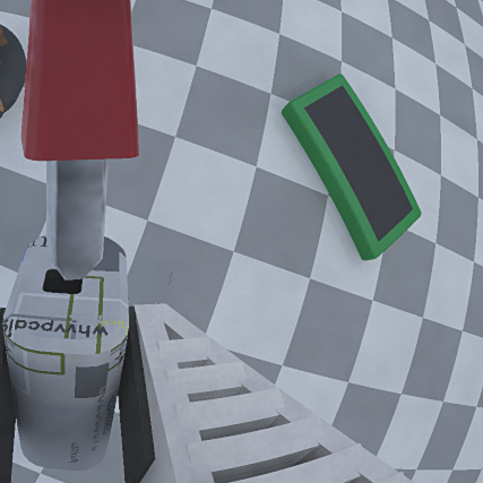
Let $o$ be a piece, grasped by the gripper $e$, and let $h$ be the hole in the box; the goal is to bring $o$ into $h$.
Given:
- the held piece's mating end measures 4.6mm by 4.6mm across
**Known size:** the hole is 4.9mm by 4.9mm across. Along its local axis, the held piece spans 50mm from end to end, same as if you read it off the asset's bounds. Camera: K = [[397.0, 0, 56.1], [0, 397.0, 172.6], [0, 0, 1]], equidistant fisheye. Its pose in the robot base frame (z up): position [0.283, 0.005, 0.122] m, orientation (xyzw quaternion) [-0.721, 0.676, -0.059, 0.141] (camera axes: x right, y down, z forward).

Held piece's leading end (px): (73, 273)
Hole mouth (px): (63, 281)
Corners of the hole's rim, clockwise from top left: (47, 268), (82, 271), (80, 294), (42, 291)
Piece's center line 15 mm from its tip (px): (76, 115)
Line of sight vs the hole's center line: 51°
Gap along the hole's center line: 1.0 cm
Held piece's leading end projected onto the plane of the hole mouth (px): (71, 346)

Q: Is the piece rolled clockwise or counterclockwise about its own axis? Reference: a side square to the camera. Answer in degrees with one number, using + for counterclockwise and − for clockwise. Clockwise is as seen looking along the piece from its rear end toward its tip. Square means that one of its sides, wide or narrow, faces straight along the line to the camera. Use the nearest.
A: 10

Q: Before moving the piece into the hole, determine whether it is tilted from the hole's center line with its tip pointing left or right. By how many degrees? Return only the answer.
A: 0°

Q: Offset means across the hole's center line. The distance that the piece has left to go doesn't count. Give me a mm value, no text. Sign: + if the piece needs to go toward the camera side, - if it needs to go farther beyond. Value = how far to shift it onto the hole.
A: -12

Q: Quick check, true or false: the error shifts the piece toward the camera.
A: True

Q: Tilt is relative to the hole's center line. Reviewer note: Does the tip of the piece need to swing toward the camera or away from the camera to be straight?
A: The tip needs to swing 4° away from the camera.

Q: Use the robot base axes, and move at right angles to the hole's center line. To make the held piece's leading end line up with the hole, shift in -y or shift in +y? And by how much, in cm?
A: 0.2 cm +y

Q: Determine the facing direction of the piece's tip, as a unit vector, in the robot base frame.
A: [-0.82, 0.00, -0.58]

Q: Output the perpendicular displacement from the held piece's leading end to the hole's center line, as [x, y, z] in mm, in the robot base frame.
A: [7.4, 2.3, -8.9]

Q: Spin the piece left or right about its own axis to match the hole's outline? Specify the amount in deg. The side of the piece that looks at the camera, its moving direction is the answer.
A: 14° left
